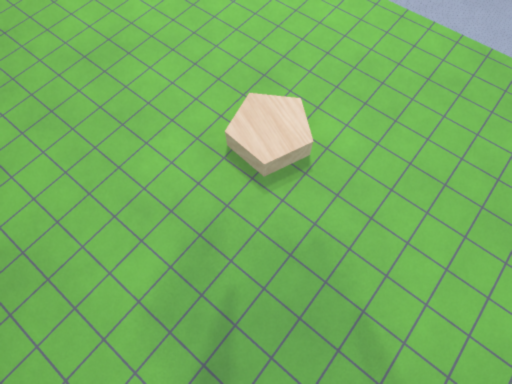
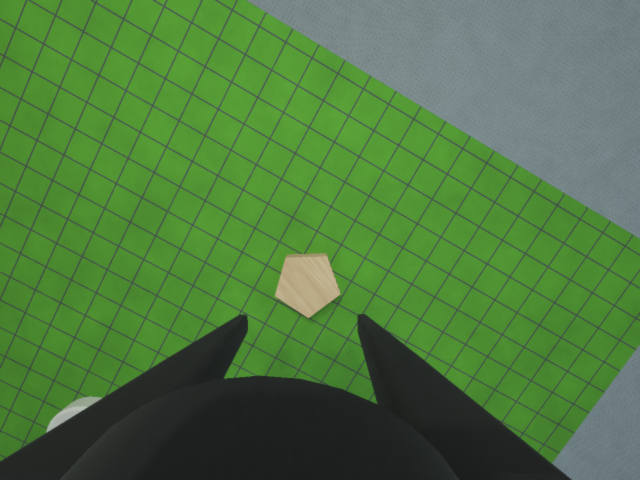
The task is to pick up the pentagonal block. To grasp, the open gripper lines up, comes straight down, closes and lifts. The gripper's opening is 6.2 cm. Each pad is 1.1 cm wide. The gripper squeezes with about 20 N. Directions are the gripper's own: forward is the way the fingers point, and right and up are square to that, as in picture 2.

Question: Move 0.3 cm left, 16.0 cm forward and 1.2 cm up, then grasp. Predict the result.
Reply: It's held firmly, and lifts cleanly.

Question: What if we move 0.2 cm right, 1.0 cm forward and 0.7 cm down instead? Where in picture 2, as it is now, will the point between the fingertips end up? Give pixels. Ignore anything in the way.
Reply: (306, 326)
